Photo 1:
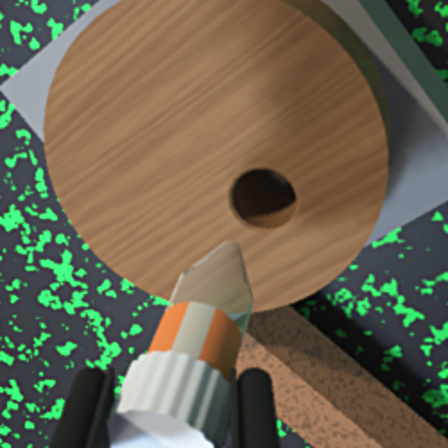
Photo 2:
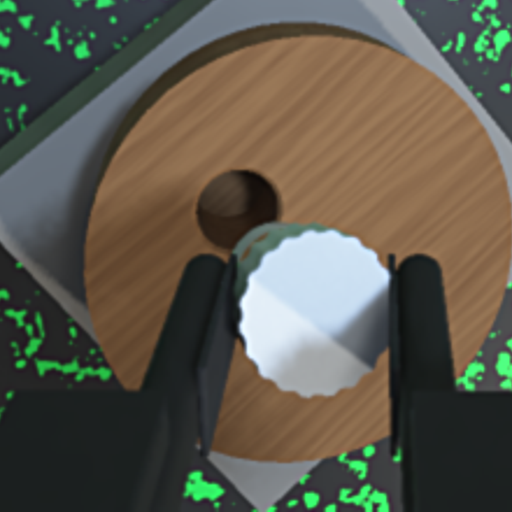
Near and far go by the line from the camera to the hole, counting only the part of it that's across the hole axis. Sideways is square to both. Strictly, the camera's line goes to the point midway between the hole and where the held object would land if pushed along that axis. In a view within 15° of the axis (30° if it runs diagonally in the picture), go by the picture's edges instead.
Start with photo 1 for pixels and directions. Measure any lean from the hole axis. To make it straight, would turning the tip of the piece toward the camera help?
No
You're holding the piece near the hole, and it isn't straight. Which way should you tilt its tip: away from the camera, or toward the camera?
away
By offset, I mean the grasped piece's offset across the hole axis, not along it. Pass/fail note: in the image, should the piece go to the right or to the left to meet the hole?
To the right
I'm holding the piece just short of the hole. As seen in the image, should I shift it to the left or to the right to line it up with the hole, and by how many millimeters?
To the right, 2.6 mm
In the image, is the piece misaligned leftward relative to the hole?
Yes
